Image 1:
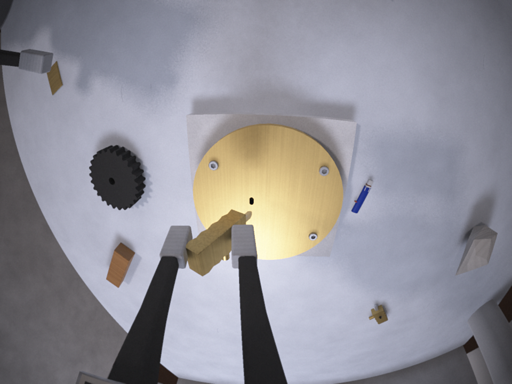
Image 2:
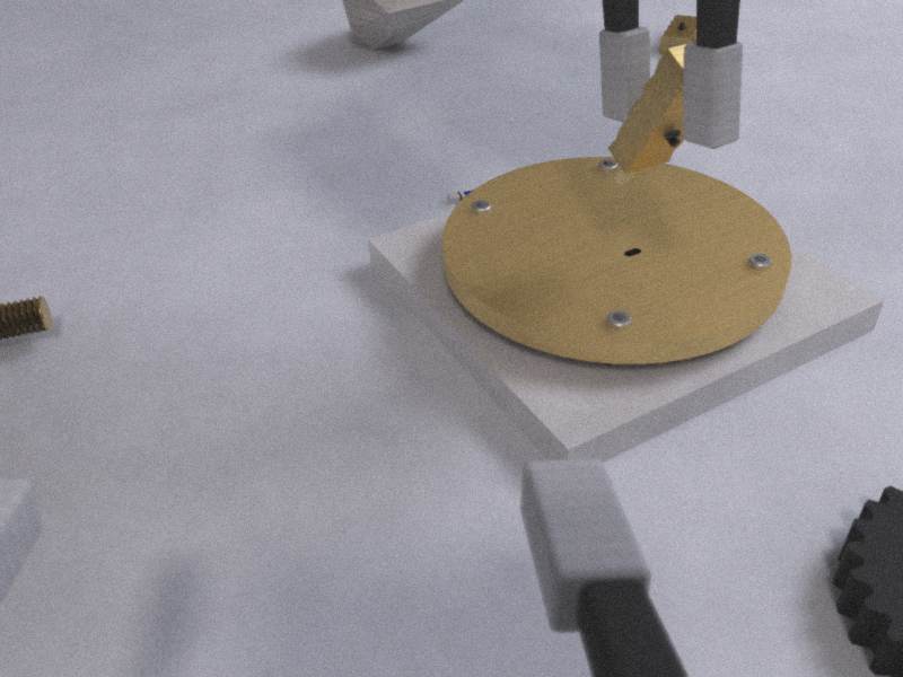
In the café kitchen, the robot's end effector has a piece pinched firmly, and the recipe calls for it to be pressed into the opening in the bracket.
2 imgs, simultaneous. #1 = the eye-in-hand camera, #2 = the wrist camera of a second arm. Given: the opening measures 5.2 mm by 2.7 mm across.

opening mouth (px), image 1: (251, 201)
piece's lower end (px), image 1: (250, 213)
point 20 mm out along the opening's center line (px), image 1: (247, 219)
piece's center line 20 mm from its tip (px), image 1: (226, 234)
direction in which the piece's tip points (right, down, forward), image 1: [0.53, -0.40, 0.75]
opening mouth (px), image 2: (632, 252)
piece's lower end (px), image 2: (621, 182)
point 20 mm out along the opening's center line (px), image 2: (640, 184)
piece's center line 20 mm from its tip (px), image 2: (656, 127)
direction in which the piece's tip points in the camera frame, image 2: [-0.23, 0.46, 0.86]
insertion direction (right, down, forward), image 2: [0.03, 0.77, 0.63]
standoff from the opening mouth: 21 mm
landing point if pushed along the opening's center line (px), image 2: (613, 254)
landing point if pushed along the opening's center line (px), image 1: (254, 194)

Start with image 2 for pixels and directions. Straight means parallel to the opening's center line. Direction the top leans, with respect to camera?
Toward the camera.

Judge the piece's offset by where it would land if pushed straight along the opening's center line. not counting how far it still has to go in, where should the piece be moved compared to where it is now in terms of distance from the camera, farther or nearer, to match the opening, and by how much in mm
farther, 2 mm

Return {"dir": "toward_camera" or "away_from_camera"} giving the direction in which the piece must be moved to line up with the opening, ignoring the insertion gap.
{"dir": "away_from_camera"}

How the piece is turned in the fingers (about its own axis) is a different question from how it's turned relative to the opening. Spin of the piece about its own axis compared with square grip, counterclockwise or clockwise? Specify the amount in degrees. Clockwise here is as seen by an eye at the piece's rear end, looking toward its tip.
Unclear from this view: somewhere between 12 degrees clockwise and 17 degrees counterclockwise. A closer look or another angle would help.

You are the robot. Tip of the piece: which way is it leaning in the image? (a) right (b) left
b

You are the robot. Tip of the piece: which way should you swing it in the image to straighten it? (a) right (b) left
a

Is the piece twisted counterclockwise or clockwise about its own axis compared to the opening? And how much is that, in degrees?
Unclear from this view: probably between 14 degrees clockwise and 14 degrees counterclockwise. I'd look again from closer, or from another side.

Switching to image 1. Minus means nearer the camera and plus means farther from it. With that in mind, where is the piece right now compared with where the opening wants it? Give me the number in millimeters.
-5 mm

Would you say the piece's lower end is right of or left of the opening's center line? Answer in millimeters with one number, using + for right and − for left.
1

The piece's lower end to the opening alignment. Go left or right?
left
